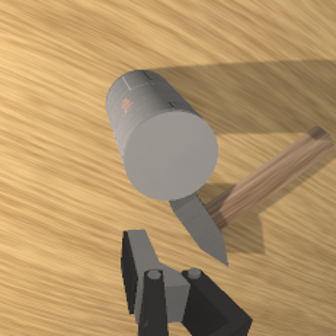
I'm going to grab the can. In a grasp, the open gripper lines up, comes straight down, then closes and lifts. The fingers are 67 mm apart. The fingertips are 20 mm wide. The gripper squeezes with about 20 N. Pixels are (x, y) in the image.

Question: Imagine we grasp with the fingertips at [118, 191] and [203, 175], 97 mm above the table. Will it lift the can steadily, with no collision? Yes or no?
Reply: No
